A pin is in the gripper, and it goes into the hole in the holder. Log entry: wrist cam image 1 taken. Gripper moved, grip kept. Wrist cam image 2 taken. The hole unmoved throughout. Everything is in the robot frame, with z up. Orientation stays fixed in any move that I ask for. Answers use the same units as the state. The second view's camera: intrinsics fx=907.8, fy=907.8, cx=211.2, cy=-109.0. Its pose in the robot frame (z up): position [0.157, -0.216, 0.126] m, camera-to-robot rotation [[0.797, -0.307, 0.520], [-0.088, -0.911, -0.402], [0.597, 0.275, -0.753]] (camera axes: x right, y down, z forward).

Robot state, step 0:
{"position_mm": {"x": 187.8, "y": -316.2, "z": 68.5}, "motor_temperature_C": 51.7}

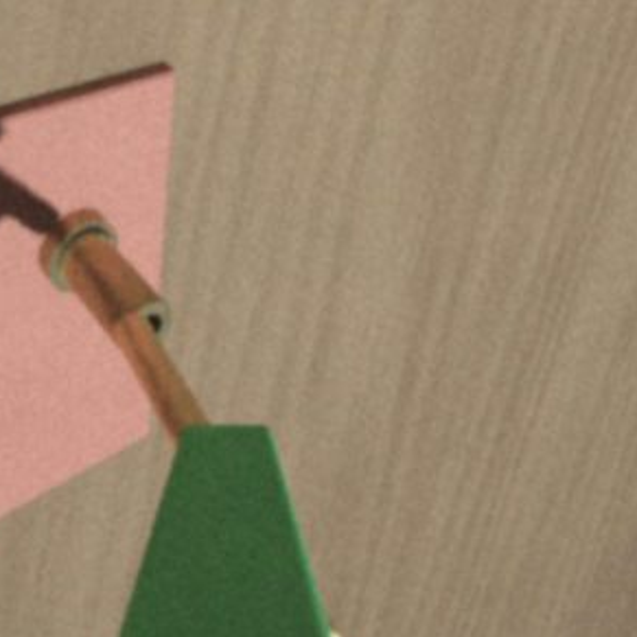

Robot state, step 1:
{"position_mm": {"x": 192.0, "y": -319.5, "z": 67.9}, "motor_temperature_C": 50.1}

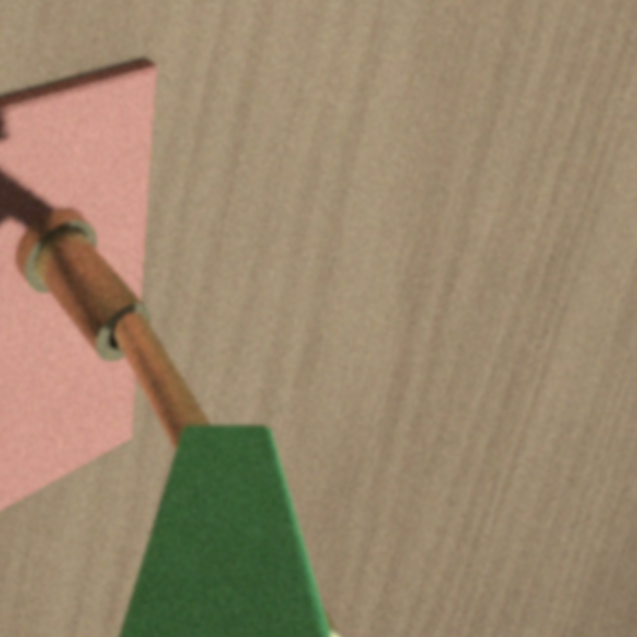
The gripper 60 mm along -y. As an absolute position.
{"x": 192.0, "y": -379.5, "z": 67.9}
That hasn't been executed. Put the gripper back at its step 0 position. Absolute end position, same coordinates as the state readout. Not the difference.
{"x": 187.8, "y": -316.2, "z": 68.5}
